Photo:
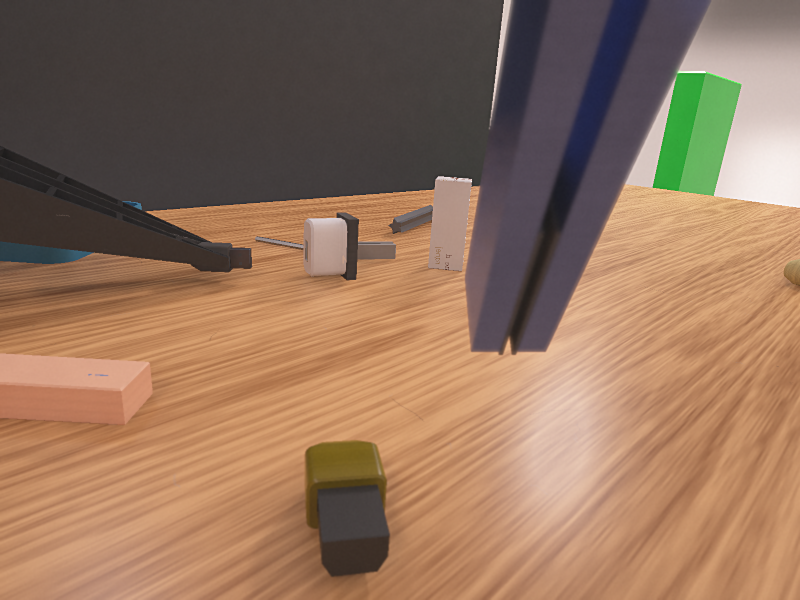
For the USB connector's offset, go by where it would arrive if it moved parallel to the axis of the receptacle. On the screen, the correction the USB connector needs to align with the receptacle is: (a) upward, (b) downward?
(a) upward

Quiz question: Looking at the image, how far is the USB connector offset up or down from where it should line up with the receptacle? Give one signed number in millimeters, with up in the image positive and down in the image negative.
-3.0 mm

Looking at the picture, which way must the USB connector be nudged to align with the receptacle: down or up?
Up

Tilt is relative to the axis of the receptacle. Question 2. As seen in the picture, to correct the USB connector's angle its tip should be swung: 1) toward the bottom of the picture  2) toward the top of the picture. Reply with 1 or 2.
2

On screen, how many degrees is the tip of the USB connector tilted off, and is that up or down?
5.0°, down

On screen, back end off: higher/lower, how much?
Higher, 5.0°

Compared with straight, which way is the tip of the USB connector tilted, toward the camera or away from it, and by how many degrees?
Toward the camera, 24.9°

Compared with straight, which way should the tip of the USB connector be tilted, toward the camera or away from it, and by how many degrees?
Away from the camera, 24.9°
